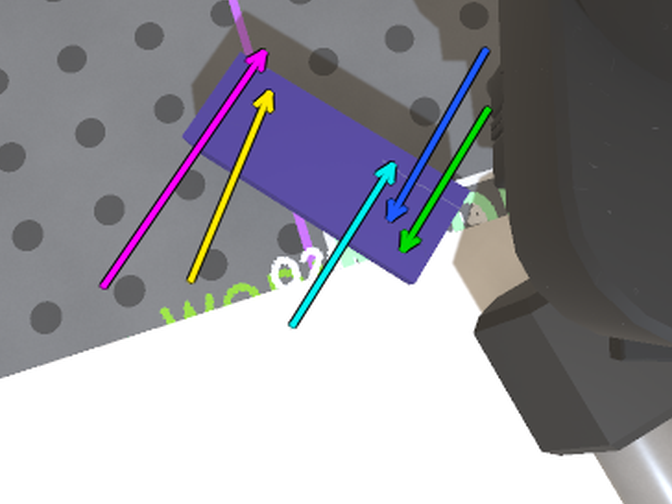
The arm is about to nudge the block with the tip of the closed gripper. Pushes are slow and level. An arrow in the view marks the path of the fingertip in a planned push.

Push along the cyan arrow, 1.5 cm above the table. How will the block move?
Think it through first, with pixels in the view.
The push goes from [292, 325] to [392, 165].
In the view, it goes mostly up.
The center of mass is at [326, 171].
The push's line passes right of the center of mass.
Pushing up, right of the center of mass, turns it counterclockwise.
Answer: It slides, and turns counterclockwise by about 50° (seen from above).
